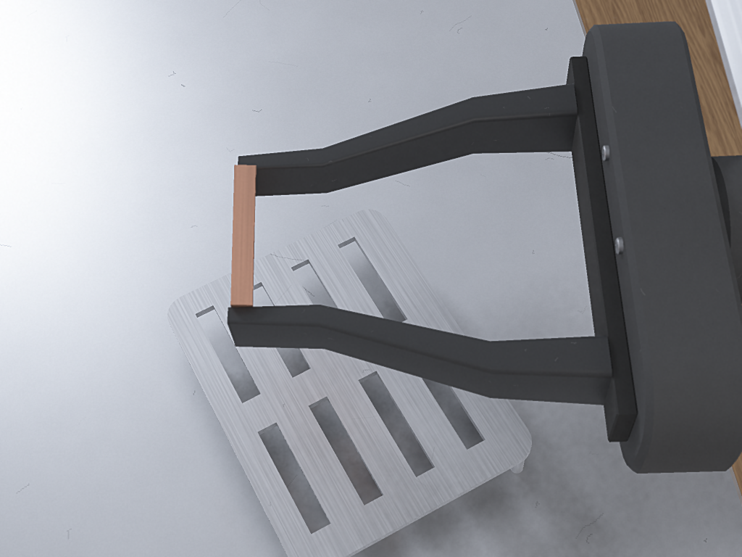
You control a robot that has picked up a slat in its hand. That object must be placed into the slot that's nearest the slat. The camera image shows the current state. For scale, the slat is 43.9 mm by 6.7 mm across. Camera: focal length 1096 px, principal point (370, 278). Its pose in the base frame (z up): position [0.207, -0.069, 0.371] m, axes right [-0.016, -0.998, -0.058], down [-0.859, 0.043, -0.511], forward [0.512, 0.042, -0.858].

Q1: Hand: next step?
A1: Tilt the slat's rear end 3 degrees left and 21 degrees away from the camera, pivoting on its bottom. Roll it 28 degrees counterclockwise, as seen from its rear end. Move the slat 5.8 mm right and 1.3 mm away from the camera. Then push it straight in.
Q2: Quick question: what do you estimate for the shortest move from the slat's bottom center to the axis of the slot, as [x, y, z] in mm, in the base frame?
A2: [2.9, -5.2, 0.0]
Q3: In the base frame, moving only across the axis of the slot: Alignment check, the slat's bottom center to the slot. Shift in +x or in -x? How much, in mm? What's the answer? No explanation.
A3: 2.9 mm +x
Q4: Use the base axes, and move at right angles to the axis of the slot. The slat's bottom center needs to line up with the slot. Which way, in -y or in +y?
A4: -y
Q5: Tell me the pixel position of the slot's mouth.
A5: (276, 328)
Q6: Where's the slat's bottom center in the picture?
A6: (244, 273)
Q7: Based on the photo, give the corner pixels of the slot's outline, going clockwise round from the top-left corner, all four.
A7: (243, 290), (261, 282), (310, 368), (292, 377)
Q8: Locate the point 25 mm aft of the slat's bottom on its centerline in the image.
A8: (244, 258)
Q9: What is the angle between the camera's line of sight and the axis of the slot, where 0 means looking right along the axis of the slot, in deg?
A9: 29
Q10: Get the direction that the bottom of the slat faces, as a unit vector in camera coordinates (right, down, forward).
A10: [-0.11, 0.20, 0.97]
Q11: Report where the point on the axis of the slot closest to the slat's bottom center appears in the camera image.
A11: (259, 266)
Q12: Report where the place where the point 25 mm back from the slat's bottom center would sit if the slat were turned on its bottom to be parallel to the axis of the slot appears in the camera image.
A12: (232, 235)
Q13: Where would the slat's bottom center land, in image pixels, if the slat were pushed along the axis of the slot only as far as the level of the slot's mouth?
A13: (263, 335)
